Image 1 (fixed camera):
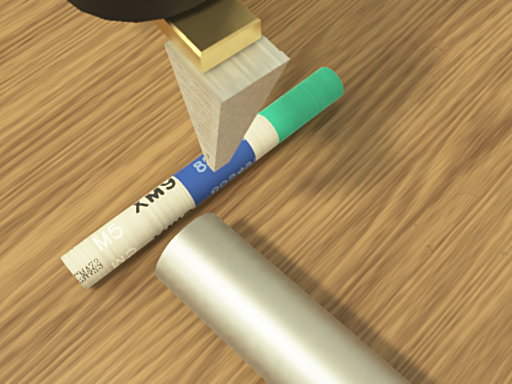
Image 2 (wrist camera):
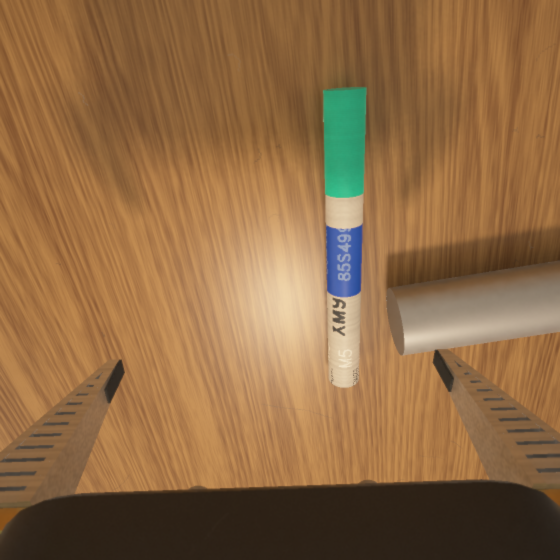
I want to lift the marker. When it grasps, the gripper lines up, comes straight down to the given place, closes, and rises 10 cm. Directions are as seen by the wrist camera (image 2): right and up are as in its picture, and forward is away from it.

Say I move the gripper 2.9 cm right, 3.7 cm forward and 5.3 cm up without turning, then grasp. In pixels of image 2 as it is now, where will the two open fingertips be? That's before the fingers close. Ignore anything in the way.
(220, 227) and (467, 219)

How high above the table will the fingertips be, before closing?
0.7 cm

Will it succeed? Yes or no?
Yes
